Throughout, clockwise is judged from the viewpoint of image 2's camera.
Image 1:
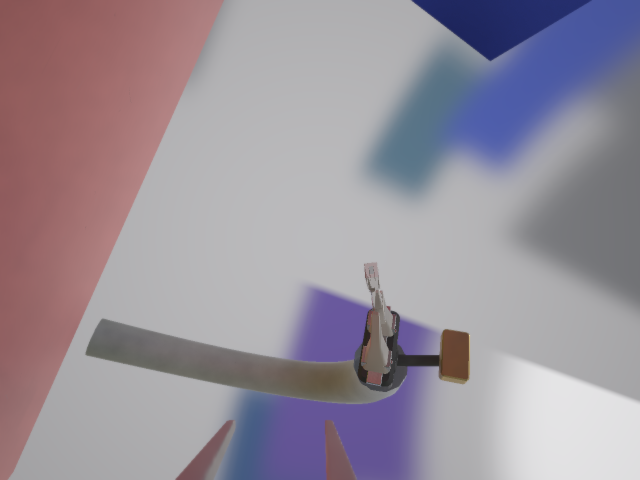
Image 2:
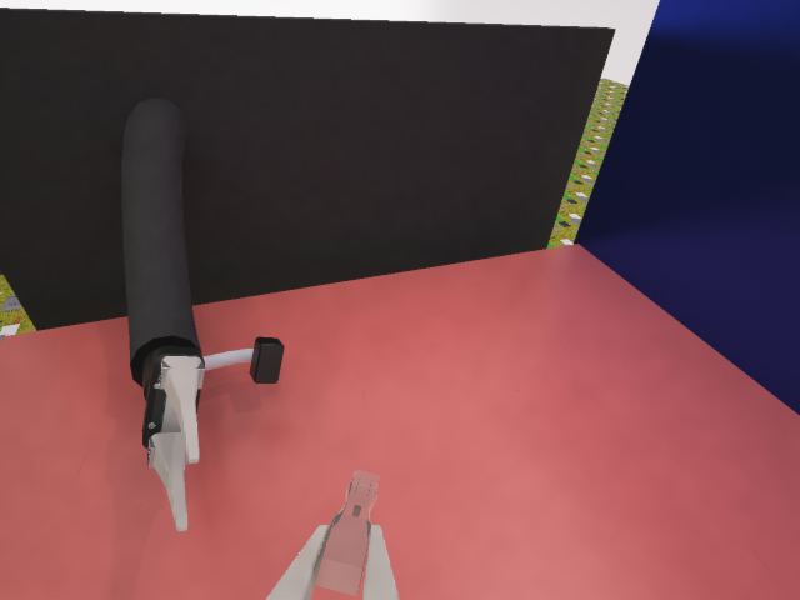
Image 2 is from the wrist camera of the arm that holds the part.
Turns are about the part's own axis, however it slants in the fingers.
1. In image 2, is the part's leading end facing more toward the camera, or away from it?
Away
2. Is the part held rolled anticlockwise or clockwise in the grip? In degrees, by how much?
13.5° clockwise
